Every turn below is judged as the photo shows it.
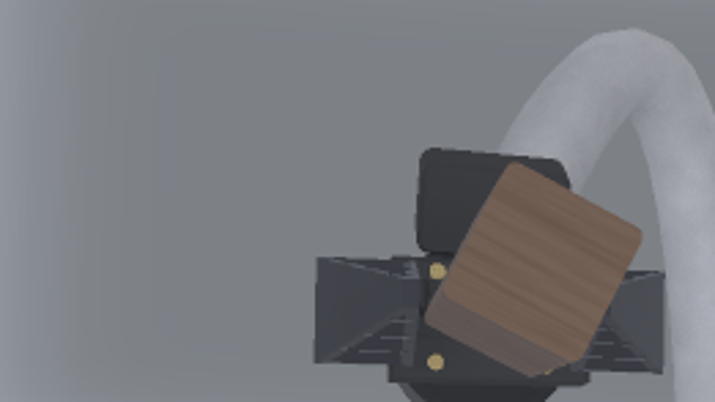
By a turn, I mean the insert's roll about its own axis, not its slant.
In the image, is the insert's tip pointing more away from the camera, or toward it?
toward

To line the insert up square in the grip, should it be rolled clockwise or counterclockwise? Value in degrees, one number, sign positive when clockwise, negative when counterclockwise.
-25.9
